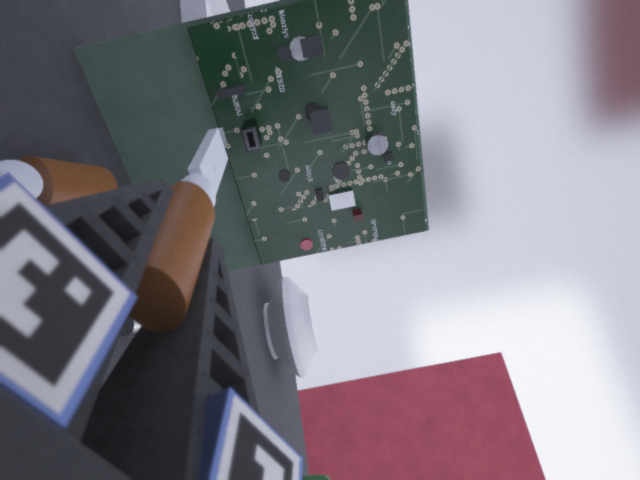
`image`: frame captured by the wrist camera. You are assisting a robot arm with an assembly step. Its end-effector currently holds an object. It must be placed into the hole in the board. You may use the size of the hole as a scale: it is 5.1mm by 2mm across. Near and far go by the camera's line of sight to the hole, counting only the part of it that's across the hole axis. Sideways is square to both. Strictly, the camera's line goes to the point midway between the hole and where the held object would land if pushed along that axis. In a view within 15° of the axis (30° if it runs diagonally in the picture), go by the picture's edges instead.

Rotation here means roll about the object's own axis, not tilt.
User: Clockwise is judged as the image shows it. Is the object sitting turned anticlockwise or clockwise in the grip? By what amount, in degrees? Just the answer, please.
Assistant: clockwise, 18.8°
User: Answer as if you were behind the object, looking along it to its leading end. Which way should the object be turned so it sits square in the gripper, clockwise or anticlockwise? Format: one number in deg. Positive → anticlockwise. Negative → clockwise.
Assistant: 18.8
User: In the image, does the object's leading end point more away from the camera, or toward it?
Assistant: away
